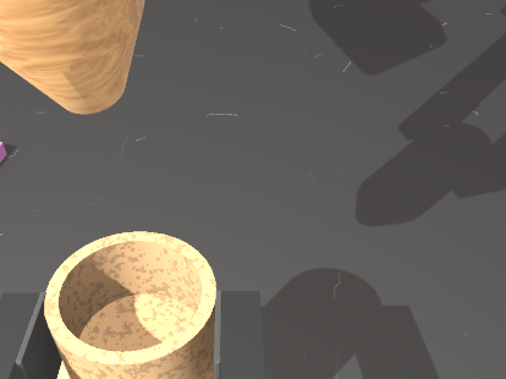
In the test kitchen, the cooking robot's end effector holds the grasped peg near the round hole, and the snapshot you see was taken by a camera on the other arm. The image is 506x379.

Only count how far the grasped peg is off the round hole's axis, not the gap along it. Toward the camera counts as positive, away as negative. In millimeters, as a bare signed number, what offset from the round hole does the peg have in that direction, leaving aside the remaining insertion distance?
-18.7

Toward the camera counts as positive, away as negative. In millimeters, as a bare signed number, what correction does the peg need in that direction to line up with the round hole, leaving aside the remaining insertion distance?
18.7

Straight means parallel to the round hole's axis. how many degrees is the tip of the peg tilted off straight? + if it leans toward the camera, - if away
-9.9°

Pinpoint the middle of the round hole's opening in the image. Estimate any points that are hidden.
(130, 291)

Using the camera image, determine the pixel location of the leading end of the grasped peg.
(91, 88)

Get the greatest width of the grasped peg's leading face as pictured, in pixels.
69 px

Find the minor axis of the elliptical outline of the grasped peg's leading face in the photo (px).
47 px

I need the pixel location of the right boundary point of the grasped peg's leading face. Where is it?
(124, 79)

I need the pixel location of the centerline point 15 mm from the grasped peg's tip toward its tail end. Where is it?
(66, 21)

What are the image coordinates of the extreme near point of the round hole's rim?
(142, 349)

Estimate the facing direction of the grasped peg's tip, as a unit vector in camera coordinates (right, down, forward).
[0.12, 0.47, 0.87]

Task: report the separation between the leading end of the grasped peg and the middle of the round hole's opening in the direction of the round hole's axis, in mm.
40.4 mm

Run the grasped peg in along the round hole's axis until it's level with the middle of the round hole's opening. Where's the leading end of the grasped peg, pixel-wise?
(122, 235)
